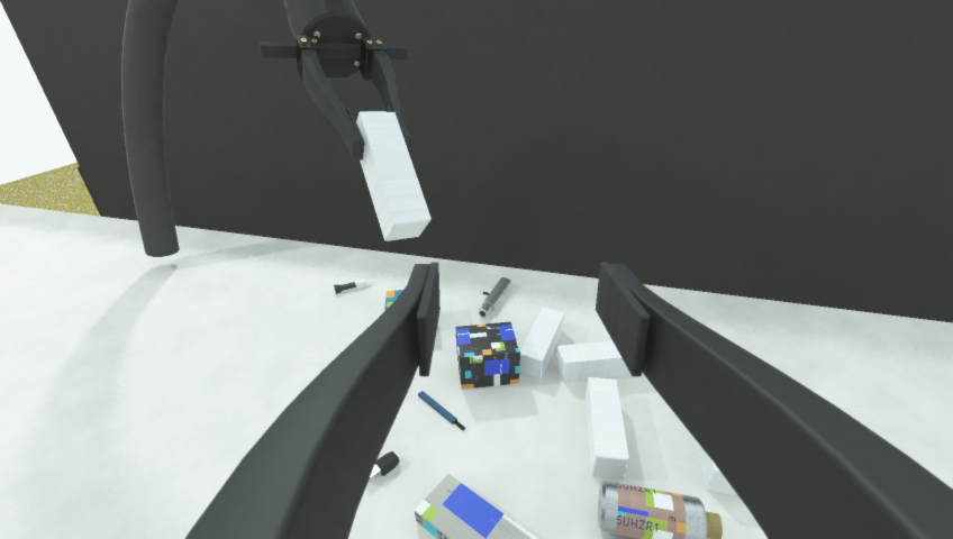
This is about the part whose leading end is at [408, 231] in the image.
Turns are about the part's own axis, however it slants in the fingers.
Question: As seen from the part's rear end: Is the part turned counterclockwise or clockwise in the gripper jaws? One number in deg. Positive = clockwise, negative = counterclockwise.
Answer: -5
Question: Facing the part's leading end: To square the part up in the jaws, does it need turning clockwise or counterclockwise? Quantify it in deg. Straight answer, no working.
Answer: Counterclockwise, 5°
